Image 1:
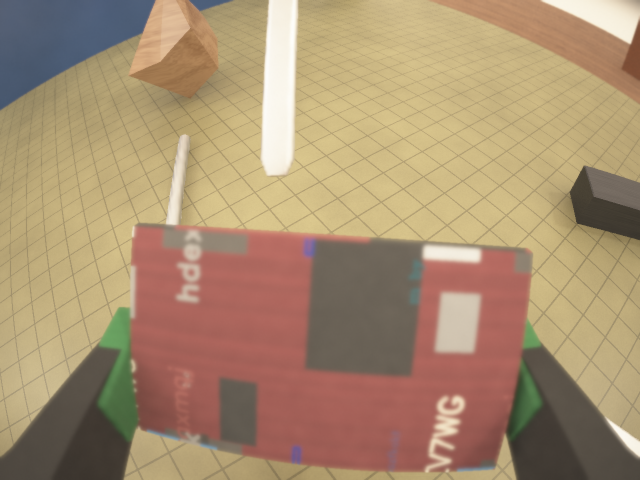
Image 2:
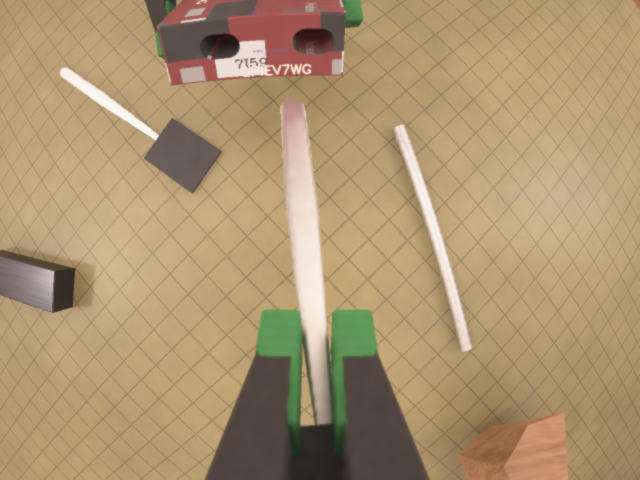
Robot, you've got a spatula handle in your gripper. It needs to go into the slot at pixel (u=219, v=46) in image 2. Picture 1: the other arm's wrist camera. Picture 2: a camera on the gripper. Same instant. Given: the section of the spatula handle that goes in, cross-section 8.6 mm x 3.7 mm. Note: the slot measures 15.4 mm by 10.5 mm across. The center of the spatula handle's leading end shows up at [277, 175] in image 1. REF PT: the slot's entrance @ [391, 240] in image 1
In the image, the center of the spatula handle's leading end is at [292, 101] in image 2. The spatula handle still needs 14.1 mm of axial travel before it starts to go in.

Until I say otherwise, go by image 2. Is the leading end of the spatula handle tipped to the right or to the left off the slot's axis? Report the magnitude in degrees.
3.7 deg left

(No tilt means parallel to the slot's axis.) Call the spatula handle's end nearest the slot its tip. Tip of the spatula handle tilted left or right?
Left

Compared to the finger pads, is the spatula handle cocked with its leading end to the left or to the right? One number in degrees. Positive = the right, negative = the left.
-5.6

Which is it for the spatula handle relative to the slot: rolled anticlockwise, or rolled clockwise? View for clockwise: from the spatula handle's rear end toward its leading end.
Clockwise

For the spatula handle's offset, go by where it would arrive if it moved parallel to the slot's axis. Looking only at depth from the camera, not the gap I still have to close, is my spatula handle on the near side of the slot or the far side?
It's on the far side.

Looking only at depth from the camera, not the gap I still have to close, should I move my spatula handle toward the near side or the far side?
Toward the near side.

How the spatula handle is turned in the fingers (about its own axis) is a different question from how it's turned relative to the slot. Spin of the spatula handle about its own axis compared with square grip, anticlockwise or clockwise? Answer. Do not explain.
Clockwise
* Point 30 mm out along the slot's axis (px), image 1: [396, 88]
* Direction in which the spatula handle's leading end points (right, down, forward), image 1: [0.00, 1.00, -0.01]
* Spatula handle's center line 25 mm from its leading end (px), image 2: [295, 142]
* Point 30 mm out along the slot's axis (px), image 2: [202, 84]
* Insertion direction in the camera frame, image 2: [-0.04, -0.80, 0.60]
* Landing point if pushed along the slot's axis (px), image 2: [292, 83]
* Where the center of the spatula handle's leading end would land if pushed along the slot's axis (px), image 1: [272, 233]
